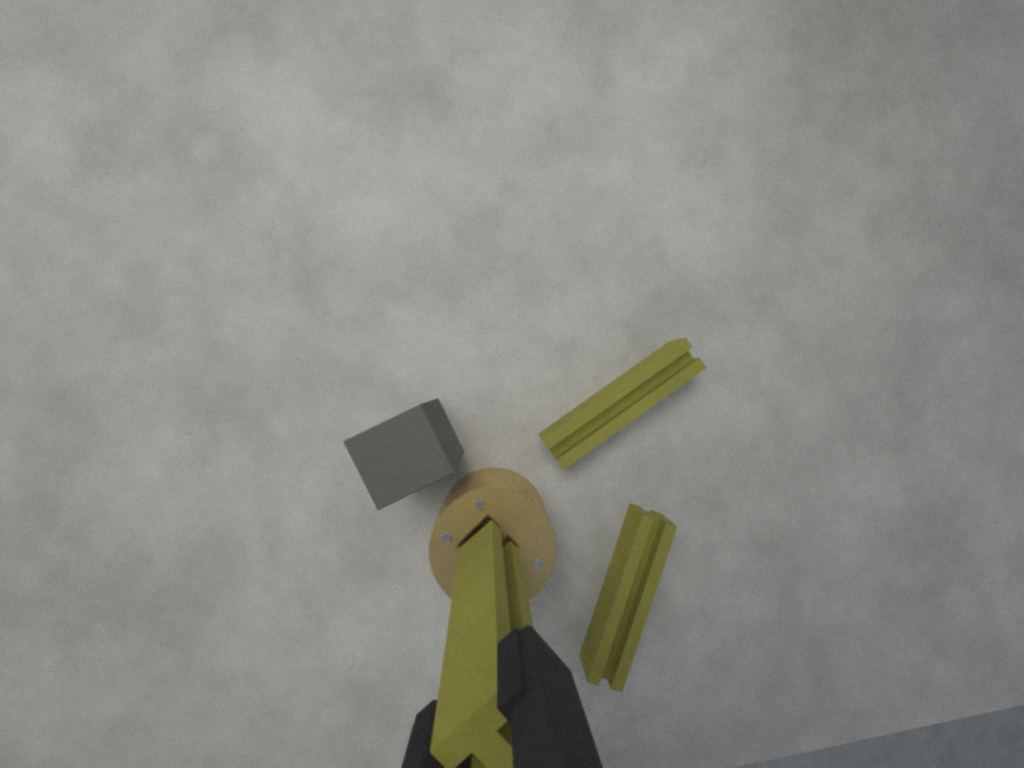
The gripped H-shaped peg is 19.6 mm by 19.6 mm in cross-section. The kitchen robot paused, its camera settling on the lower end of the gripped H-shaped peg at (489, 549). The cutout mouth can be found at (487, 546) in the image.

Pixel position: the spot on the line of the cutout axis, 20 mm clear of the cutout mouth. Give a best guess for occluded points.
(486, 567)
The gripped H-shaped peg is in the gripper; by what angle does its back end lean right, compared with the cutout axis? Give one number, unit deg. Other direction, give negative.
+1.9
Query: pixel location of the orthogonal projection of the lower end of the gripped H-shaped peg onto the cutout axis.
(487, 549)
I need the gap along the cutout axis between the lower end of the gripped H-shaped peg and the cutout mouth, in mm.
2.8 mm
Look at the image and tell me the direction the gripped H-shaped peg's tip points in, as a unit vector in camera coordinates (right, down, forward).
[-0.07, -0.04, 1.00]
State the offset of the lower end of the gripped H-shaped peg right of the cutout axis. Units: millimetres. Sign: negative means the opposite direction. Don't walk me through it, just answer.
+0.8
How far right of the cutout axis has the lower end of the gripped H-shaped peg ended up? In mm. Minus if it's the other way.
+0.8
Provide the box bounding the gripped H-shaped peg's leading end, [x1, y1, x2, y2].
[459, 523, 519, 575]
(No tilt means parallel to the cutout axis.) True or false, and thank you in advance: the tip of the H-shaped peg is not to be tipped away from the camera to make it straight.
False
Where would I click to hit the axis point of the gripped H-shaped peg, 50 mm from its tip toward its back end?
(491, 622)
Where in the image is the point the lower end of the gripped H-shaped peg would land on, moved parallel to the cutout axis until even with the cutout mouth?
(489, 546)
